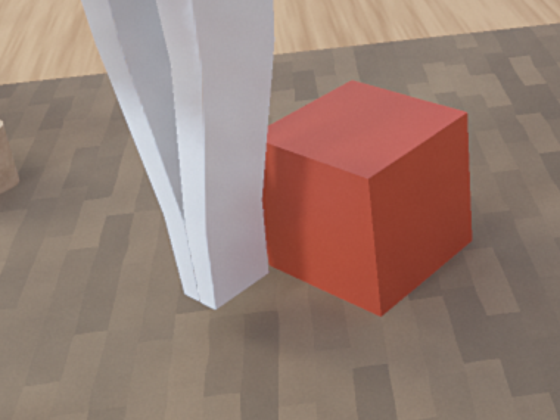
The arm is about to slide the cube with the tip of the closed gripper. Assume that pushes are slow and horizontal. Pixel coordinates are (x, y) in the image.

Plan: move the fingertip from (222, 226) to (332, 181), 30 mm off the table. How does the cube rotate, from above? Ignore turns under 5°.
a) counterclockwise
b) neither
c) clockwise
b

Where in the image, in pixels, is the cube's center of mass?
(365, 190)
